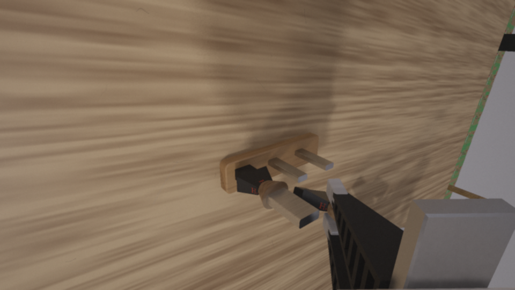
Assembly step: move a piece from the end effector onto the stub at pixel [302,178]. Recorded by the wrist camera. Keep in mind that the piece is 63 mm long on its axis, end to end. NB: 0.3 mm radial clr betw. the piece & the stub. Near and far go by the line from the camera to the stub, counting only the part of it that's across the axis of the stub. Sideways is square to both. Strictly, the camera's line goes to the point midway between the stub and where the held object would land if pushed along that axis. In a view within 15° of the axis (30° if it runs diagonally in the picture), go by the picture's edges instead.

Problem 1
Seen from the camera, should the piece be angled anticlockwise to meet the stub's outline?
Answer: Yes

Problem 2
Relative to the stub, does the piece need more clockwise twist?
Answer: No.

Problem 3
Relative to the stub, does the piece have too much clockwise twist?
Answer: Yes.

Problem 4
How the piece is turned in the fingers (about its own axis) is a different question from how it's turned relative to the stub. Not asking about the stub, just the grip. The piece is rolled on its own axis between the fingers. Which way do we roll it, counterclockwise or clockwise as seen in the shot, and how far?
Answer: Counterclockwise, 27°

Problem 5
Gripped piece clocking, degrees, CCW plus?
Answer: -27°

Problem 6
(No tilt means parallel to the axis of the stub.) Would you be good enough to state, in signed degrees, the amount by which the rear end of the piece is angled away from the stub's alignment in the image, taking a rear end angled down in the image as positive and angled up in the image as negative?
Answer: -9°

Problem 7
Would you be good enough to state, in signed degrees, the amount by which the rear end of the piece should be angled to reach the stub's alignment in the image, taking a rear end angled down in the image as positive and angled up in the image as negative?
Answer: +9°

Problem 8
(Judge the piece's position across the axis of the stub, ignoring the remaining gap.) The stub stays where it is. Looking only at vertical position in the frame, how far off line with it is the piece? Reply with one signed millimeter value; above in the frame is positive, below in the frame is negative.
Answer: -9.8 mm

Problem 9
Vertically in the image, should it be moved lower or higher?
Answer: Higher

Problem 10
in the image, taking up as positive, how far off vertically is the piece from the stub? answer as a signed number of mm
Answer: -9.8 mm
